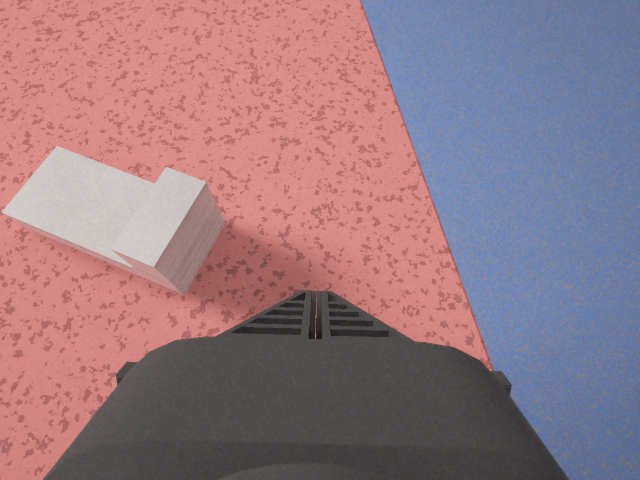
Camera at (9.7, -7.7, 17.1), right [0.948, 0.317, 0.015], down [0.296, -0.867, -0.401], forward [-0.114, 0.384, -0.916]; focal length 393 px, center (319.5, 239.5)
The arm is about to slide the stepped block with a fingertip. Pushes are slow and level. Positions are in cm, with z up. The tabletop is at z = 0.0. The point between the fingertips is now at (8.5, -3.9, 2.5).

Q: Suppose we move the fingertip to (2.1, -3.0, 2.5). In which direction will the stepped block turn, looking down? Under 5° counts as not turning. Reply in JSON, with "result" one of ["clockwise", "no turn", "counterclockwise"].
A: {"result": "no turn"}

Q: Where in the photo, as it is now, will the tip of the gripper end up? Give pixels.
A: (176, 227)
